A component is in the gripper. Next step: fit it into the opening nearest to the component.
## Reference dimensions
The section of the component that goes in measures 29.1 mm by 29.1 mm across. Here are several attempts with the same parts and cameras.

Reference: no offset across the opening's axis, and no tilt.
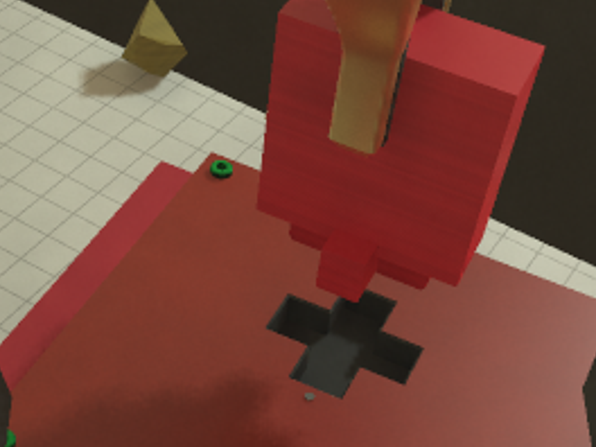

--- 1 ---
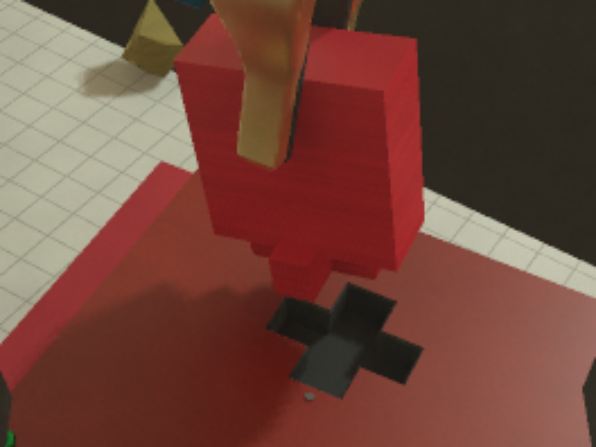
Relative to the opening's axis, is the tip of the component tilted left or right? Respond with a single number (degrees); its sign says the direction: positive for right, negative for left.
13.7
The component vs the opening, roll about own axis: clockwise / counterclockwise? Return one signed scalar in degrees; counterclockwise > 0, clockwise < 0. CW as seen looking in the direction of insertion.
0.0
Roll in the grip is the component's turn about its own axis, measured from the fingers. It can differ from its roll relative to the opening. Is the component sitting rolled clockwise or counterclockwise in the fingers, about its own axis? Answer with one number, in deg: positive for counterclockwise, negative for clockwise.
-1.1
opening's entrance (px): (344, 338)
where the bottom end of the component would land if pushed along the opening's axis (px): (314, 293)

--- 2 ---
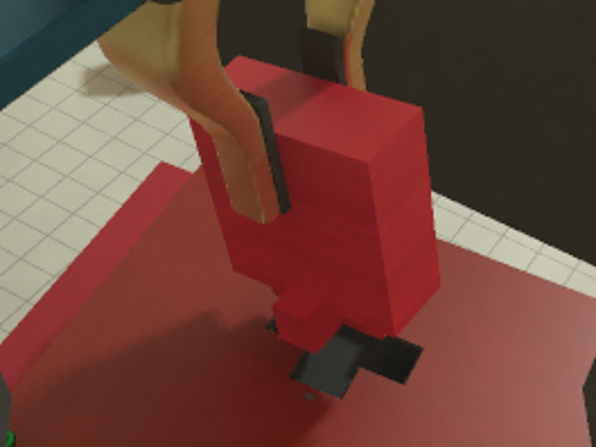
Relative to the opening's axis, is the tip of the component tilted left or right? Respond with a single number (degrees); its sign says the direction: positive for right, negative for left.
16.6
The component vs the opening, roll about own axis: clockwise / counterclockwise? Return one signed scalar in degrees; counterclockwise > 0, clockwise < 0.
-13.5
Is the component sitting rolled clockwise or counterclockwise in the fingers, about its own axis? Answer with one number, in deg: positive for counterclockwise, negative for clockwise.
2.8
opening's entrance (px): (344, 338)
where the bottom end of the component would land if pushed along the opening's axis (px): (332, 335)

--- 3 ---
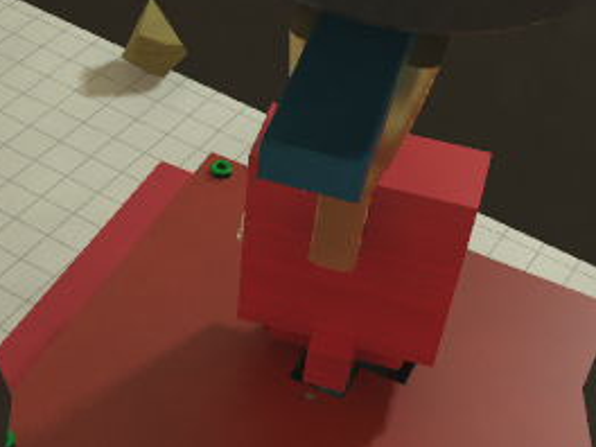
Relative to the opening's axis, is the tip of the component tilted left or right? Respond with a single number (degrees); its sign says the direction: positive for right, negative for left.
1.3
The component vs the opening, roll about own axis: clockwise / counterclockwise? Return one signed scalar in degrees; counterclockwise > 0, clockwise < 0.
9.8
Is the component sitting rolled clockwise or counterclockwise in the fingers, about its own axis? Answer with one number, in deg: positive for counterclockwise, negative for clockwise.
0.0
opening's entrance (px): (344, 338)
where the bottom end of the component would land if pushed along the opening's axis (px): (337, 344)

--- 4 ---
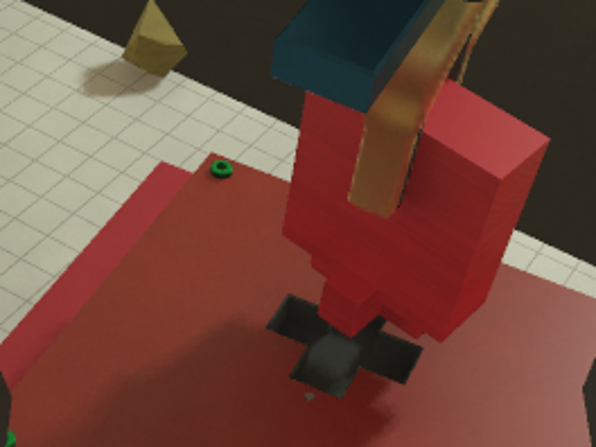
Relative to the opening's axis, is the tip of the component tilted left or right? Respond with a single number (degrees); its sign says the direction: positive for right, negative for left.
-1.6
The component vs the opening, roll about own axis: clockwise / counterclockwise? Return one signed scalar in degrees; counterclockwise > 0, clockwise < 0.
-15.2
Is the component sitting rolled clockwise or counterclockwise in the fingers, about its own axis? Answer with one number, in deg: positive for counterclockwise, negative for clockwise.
-15.2
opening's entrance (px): (344, 338)
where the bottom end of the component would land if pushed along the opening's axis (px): (367, 325)
